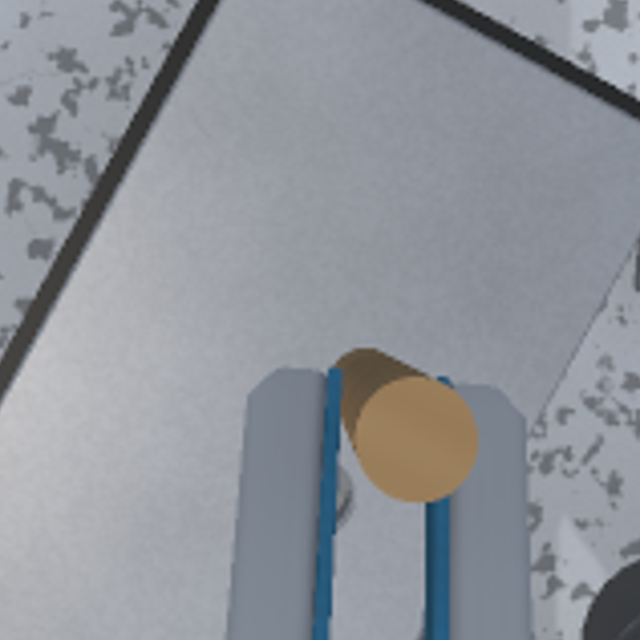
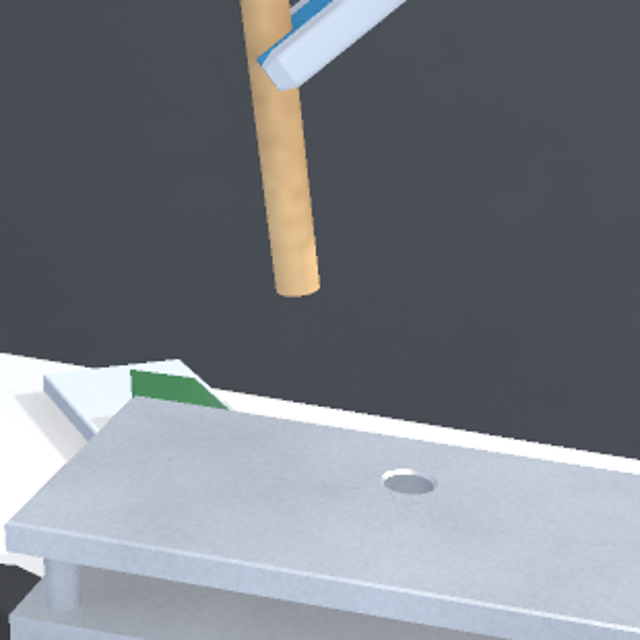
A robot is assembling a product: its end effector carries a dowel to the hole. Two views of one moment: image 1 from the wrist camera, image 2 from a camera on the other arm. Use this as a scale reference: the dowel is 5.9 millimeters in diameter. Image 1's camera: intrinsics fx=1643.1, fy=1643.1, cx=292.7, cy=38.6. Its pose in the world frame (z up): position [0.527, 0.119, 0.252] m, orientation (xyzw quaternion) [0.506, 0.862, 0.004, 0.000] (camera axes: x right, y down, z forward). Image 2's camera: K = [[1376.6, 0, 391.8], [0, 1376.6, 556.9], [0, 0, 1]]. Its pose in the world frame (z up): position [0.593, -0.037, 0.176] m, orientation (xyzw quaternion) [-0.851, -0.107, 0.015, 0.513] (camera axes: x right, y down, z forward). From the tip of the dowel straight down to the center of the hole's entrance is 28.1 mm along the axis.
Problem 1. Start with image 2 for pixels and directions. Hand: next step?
Swing the dowel's tail end 9 degrees right and 3 degrees farther from the camera, pivoting on its tip. Move the dowel 17.6 mm right and 1.7 mm farther from the camera. Then slide it straight in.

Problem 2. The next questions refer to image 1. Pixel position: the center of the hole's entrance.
[312, 497]

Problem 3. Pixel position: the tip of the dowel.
[365, 384]

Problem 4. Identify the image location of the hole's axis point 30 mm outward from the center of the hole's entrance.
[318, 603]

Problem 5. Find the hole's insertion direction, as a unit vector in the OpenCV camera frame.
[0.00, -0.01, 1.00]

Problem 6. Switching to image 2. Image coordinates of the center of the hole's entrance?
[409, 481]

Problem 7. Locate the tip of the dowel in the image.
[298, 288]

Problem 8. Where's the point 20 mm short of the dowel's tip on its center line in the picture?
[280, 139]

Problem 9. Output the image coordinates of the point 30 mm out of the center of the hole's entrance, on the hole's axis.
[429, 282]

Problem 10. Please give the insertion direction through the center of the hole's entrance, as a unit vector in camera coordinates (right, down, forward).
[-0.08, 0.88, 0.47]

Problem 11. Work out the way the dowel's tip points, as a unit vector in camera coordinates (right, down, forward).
[0.07, 0.85, 0.52]

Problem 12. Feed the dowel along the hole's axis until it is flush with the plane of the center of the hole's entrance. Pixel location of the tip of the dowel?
[287, 476]

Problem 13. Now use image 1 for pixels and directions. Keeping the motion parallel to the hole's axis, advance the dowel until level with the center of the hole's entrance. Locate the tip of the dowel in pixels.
[352, 322]
